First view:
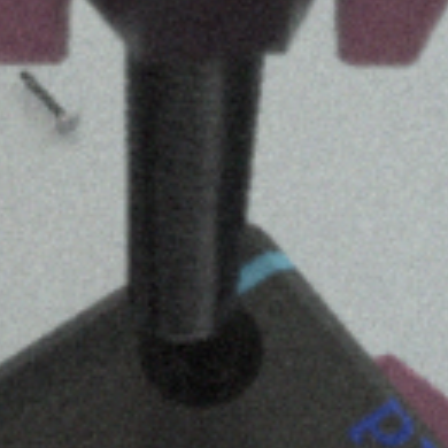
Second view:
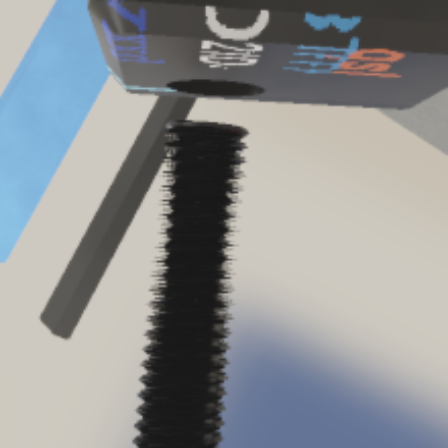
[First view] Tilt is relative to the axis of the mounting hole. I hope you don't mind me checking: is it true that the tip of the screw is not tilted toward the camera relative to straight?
No

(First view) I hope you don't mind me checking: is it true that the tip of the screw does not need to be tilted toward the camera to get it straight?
Yes

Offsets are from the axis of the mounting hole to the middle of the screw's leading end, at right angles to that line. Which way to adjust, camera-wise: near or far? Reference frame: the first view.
Near.

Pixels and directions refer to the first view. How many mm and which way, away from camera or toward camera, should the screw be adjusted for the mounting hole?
3 mm toward the camera.

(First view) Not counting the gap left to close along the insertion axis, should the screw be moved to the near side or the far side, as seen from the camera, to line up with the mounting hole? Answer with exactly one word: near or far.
near

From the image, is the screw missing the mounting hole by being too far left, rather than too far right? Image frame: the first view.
Yes
